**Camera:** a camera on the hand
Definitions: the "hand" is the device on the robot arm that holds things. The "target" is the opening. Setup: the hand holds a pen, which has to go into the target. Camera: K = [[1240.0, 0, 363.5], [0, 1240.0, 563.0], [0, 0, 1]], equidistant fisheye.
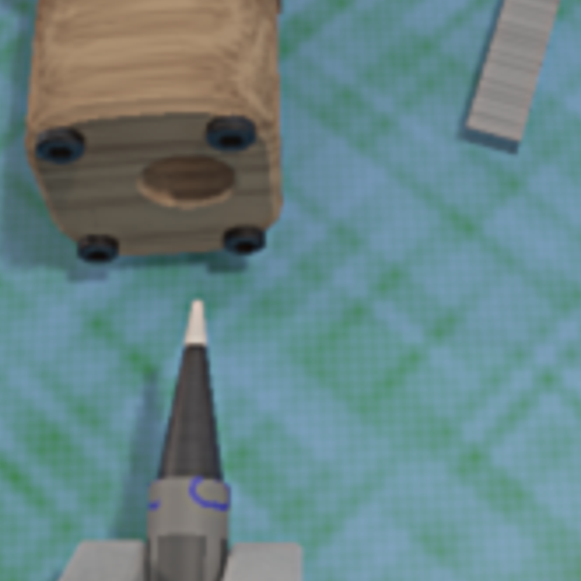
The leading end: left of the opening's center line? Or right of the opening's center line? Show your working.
Leading end at (197, 302), opening at (188, 182)
Gap along the axis ≈ 17.9 mm
Pushed straight in, it lands at (197, 175)
Its miss has a component of 9.3 px right
Scale that way ≈ 7.91 px/mm
Offset = 9.3 / 7.91 = 1.2 mm
Answer: Right
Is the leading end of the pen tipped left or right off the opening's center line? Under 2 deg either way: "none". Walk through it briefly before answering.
Leading end at (197, 302)
30 mm back along its center line: (187, 549)
If it were straight, that would be at (201, 544)
The difference has a component of 13.4 px left
At about 8.79 px/mm, that's 13.4 / 8.79 = 1.5 mm
Its tail end leans asin(1.5 / 30) = 3° that way, so its leading end points right
Answer: Right
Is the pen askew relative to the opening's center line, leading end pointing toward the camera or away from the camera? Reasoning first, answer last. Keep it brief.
Leading end at (197, 302)
30 mm back along its center line: (187, 549)
If it were straight, that would be at (201, 544)
The difference has a component of 5.4 px away from the camera
At about 2.14 px/mm, that's 5.4 / 2.14 = 2.5 mm
Its tail end leans asin(2.5 / 30) = 5° that way, so its leading end points toward the camera
Answer: Toward
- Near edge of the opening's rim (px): (188, 157)
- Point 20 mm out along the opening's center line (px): (188, 324)
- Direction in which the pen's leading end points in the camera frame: [0.01, -0.99, 0.15]
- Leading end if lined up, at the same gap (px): (188, 308)
